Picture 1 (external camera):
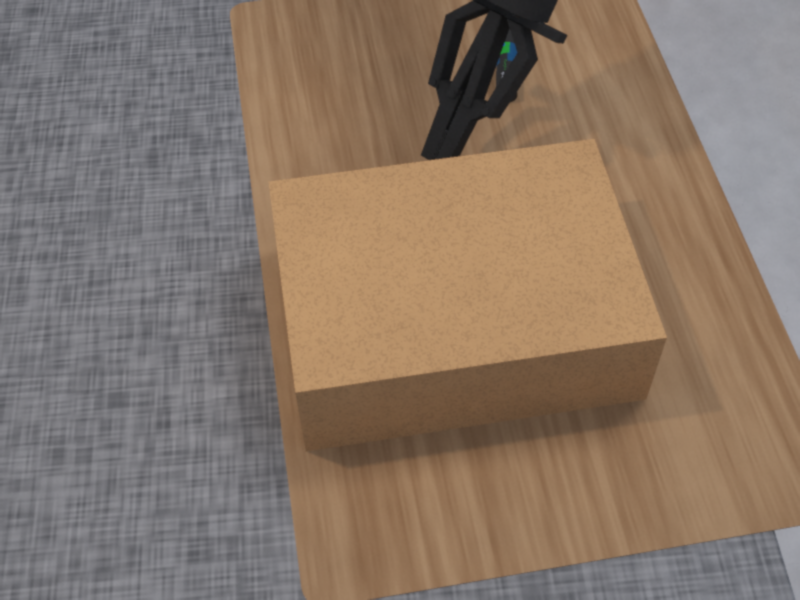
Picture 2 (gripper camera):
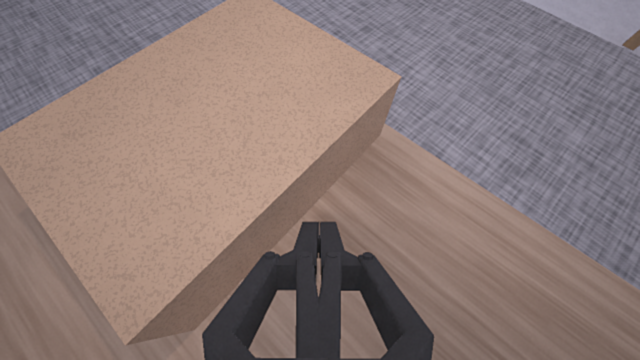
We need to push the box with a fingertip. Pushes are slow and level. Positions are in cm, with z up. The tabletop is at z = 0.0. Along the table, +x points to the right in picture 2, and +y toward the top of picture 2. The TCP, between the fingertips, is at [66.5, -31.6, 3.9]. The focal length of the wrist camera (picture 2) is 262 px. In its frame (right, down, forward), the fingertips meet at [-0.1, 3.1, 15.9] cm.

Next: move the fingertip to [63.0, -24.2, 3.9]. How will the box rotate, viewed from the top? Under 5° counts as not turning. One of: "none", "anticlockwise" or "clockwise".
anticlockwise

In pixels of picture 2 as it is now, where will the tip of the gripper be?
[270, 129]

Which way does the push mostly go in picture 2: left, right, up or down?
up

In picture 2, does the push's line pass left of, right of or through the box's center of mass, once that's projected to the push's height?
Right of it
